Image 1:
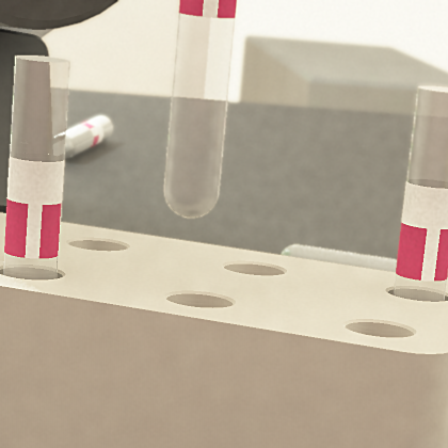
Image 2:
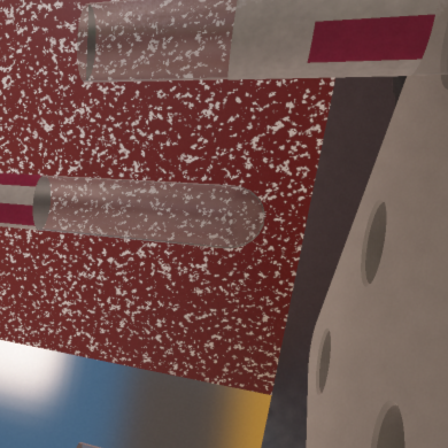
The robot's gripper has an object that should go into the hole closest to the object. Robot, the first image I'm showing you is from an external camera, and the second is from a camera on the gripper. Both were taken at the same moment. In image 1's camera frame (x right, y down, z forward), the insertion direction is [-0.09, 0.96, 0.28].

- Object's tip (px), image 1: [189, 217]
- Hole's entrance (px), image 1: [199, 299]
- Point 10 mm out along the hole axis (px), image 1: [205, 241]
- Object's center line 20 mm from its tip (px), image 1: [199, 98]
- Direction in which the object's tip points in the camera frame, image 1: [-0.09, 0.95, 0.28]
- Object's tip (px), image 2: [264, 219]
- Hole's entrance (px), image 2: [372, 242]
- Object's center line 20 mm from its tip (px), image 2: [122, 208]
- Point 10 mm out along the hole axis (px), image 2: [288, 235]
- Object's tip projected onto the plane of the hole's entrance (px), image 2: [380, 229]
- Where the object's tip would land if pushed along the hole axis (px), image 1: [182, 295]
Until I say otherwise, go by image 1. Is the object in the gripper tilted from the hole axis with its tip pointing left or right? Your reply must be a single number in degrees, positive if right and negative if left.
0
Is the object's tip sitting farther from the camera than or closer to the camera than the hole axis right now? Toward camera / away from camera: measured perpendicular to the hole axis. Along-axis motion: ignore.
Farther
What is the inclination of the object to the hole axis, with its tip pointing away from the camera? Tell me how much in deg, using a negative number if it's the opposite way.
0
